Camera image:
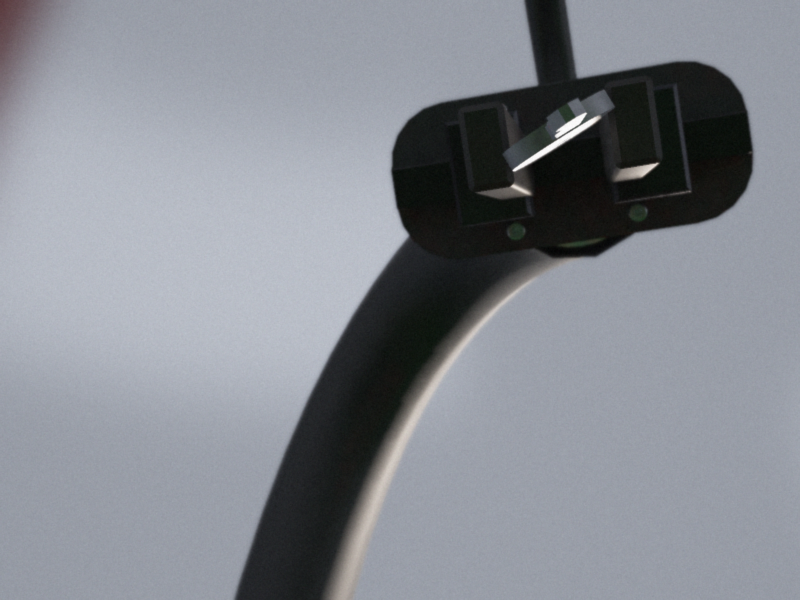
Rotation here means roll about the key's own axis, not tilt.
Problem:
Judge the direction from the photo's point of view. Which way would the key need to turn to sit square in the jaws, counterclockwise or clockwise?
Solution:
Clockwise
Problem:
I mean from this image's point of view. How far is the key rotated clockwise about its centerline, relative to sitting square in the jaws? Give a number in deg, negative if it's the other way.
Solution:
-23
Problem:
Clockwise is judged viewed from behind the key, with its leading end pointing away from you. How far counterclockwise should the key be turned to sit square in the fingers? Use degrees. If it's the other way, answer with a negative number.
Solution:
23
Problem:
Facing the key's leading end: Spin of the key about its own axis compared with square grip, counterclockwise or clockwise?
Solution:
Counterclockwise
